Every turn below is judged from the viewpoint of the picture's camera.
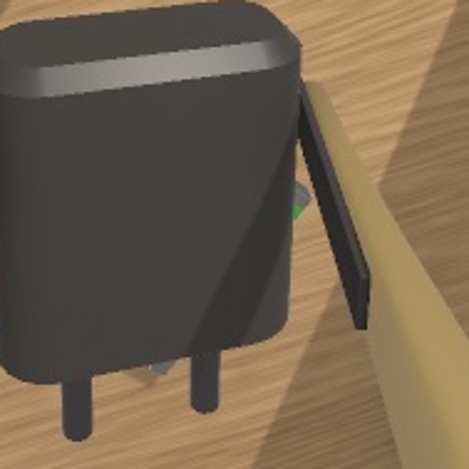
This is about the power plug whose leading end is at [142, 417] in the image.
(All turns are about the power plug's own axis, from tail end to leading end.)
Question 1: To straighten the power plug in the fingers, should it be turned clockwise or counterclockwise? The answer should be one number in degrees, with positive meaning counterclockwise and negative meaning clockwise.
-14
